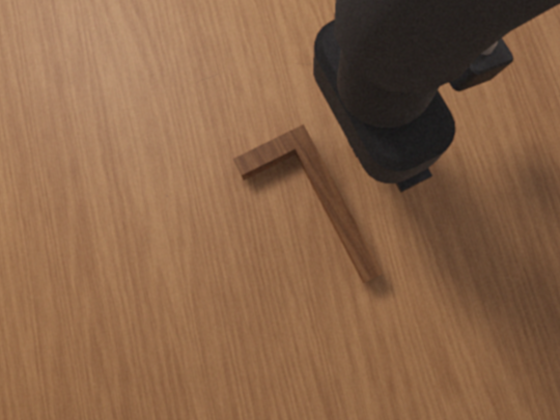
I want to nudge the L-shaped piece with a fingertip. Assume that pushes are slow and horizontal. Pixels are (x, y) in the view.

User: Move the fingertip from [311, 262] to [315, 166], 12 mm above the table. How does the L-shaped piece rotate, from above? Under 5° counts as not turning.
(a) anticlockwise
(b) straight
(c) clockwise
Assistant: b
